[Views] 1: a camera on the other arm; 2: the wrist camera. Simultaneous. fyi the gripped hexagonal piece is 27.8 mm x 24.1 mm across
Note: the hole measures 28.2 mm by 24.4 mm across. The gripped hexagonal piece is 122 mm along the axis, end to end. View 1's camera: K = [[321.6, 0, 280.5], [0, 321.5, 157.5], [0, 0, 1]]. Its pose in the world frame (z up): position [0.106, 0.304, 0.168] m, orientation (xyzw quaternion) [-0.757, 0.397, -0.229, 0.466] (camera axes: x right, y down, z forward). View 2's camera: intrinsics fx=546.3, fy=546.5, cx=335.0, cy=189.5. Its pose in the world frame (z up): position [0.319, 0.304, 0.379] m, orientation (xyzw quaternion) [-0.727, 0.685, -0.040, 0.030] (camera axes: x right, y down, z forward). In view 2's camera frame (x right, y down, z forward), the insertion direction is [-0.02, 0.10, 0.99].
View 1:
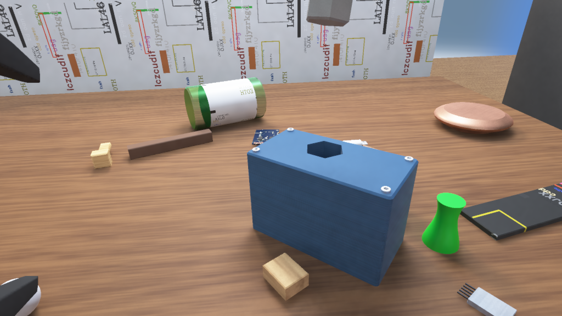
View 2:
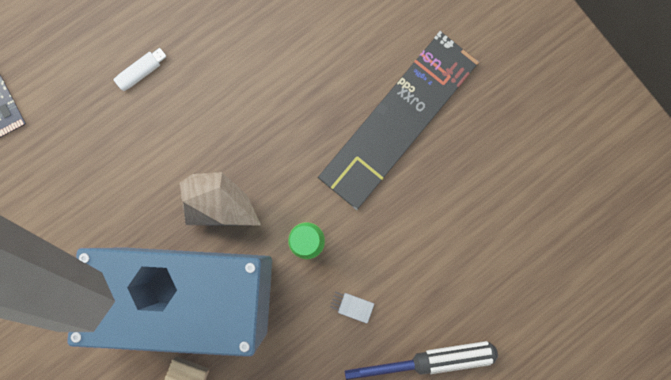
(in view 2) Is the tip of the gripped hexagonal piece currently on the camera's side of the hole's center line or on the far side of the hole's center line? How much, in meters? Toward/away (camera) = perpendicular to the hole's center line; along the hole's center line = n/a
0.0024 m to the far side

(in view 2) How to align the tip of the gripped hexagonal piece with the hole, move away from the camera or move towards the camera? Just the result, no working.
towards

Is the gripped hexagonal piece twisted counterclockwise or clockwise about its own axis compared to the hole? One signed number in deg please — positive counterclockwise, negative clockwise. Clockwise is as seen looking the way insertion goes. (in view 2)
4

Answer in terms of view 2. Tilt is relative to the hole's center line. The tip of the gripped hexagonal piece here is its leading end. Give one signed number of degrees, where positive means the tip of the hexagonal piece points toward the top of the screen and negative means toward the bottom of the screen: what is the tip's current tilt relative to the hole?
-14

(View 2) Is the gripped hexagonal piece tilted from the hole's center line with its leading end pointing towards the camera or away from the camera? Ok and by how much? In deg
4° away

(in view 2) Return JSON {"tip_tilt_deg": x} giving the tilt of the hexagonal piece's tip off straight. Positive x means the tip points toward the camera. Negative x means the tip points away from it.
{"tip_tilt_deg": -4}
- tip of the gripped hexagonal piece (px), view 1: (326, 22)
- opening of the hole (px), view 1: (324, 149)
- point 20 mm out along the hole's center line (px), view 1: (325, 122)
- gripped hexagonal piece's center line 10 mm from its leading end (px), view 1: (329, 4)
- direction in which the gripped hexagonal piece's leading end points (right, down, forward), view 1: [-0.12, 0.96, 0.26]
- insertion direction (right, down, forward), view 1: [0.02, 0.89, 0.46]
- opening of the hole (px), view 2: (152, 288)
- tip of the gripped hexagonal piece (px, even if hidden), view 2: (82, 302)
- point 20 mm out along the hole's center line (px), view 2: (140, 292)
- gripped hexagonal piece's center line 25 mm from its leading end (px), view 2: (54, 291)
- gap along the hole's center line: 0.0823 m
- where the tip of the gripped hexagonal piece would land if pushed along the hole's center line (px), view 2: (147, 286)
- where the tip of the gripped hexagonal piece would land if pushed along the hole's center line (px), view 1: (321, 147)
